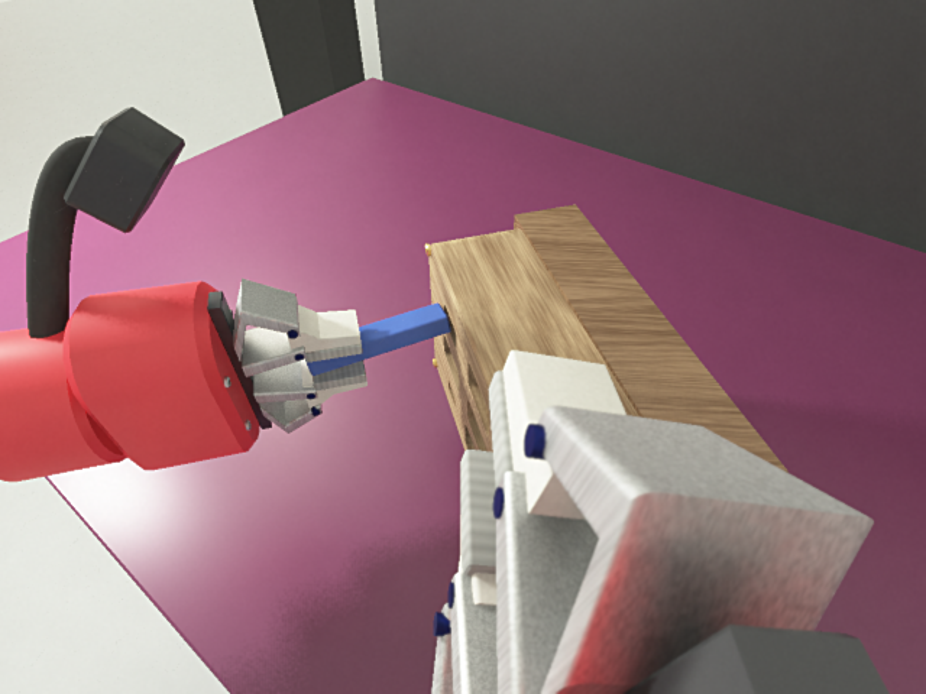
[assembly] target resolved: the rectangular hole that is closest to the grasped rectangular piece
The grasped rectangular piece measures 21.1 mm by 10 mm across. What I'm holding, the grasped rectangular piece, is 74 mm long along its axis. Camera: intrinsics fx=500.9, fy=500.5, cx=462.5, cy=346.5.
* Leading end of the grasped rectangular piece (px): (445, 316)
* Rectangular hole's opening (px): (450, 326)
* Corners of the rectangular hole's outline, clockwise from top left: (444, 302), (456, 333), (456, 350), (444, 319)
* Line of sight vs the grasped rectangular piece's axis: 82.6°
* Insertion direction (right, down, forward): [0.96, -0.21, 0.19]
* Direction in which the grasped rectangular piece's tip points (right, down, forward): [0.94, -0.31, 0.14]
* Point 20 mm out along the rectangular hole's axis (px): (413, 334)

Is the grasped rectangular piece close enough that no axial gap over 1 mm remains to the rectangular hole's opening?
Yes
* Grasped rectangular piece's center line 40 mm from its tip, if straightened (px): (370, 331)
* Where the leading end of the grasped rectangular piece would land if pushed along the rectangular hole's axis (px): (446, 316)

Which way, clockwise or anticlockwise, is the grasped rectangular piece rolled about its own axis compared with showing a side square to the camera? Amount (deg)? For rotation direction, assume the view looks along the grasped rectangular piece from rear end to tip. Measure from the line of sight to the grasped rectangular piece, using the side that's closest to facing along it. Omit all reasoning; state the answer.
Clockwise, 26.5°

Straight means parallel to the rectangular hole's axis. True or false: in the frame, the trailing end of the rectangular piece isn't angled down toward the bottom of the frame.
False

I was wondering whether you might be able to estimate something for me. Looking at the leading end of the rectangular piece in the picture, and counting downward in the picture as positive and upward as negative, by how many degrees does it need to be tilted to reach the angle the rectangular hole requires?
+6.0°

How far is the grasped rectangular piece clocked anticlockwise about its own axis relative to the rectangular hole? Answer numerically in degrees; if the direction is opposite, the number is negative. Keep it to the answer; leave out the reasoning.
19.9

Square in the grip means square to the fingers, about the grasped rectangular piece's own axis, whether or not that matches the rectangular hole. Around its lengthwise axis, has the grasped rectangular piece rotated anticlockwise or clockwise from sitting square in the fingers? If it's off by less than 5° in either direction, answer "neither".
Anticlockwise

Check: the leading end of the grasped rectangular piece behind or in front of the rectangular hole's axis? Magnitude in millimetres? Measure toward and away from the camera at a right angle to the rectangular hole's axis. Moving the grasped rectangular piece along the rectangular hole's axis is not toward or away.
Can't tell exactly from this view: probably between 1 mm in front and 18 mm behind. A closer look or another angle would help.
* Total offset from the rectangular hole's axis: 8 mm
